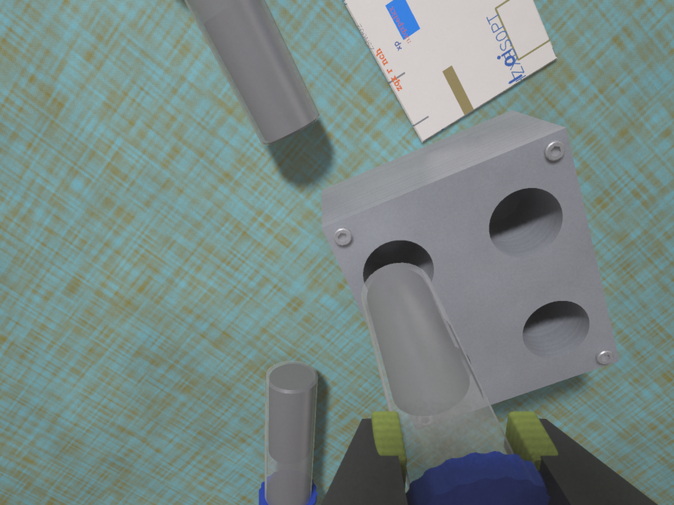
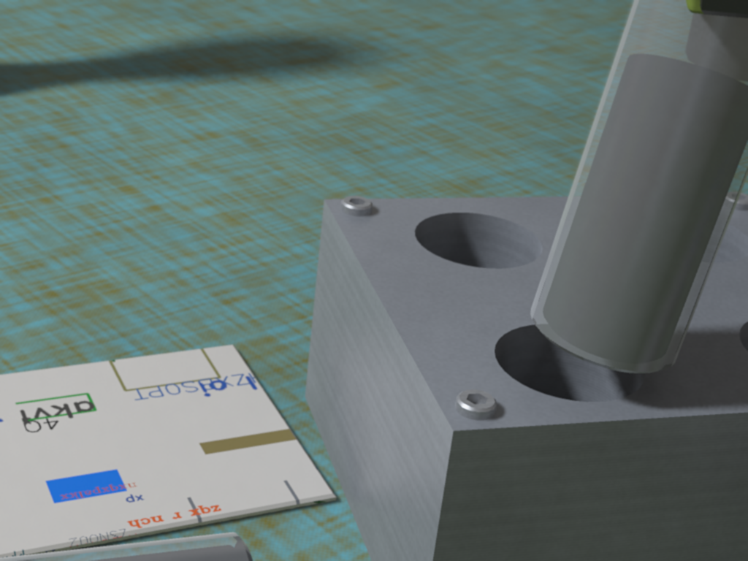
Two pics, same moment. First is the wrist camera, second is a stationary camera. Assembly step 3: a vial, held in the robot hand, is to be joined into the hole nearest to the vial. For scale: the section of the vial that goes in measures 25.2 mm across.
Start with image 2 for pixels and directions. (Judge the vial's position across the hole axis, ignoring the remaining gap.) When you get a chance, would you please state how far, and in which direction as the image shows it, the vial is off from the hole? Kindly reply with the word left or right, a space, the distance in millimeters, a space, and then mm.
right 4.4 mm
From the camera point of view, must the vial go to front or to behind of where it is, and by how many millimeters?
To behind, 1.1 mm
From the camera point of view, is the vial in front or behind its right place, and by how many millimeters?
In front, 1.1 mm
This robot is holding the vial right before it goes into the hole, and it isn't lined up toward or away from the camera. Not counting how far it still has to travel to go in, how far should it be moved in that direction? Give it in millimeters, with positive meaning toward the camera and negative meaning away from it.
-1.1 mm
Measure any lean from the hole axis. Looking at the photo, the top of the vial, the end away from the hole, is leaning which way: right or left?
right
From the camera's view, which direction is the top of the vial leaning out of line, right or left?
Right
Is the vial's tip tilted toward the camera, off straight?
Yes.
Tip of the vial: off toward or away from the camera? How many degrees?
Toward, 5.1°
